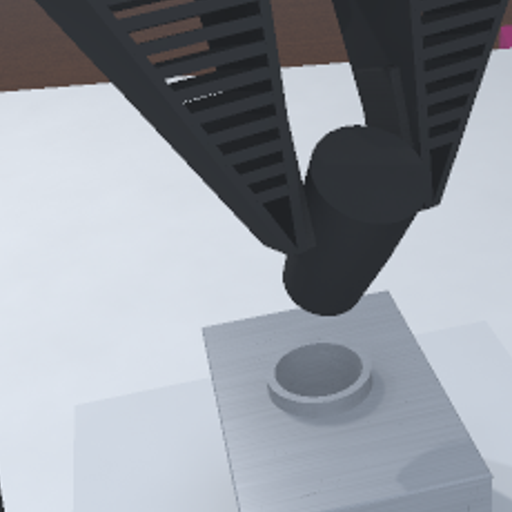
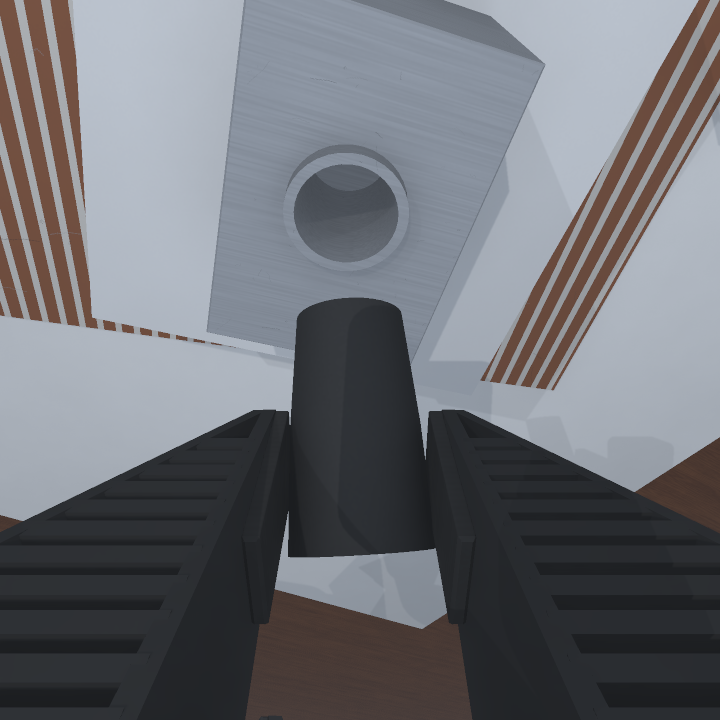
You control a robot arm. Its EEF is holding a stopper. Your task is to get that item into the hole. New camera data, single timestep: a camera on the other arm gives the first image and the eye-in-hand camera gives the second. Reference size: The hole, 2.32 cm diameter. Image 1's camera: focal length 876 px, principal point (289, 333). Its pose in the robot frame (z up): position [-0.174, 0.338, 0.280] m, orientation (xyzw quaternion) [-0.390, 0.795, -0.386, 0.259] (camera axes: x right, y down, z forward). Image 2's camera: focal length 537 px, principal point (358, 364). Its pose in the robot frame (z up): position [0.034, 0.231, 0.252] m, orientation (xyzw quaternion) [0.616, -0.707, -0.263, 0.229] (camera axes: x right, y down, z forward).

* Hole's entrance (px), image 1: (318, 368)
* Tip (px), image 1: (323, 280)
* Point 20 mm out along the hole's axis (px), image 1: (311, 305)
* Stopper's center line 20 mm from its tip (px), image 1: (343, 233)
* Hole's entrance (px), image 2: (346, 216)
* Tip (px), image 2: (349, 319)
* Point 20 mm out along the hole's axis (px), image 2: (344, 262)
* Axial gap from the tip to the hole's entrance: 30.1 mm
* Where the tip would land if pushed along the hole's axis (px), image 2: (351, 241)
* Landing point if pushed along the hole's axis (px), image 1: (333, 379)
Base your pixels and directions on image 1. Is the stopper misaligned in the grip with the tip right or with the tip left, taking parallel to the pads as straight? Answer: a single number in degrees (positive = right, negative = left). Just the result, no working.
-3
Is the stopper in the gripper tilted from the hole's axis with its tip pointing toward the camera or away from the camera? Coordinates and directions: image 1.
Away
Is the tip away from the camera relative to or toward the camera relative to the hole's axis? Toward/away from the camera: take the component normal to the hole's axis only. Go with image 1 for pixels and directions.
Toward
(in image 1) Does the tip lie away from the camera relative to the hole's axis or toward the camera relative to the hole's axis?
Toward
